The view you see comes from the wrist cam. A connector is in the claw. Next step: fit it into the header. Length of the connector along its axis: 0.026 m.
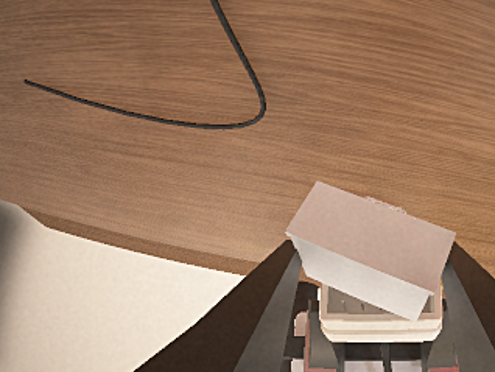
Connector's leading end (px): [370, 277]
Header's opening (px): [380, 291]
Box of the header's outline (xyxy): [326, 268, 435, 313]
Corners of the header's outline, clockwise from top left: [329, 269], [432, 268], [435, 312], [326, 313]
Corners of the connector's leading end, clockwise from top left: [329, 235], [434, 276], [415, 322], [306, 276]
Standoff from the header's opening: 13.0 mm
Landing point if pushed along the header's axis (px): [371, 292]
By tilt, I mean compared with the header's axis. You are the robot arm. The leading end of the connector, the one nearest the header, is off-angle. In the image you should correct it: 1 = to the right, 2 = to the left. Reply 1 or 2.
1
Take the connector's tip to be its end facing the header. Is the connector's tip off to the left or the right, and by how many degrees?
The left, 2°
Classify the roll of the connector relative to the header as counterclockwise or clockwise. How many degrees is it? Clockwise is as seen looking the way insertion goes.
Clockwise, 23 deg
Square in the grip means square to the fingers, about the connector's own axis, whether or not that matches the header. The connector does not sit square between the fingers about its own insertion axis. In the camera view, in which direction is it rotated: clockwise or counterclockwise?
Clockwise
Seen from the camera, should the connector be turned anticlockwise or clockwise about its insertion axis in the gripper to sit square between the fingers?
Anticlockwise
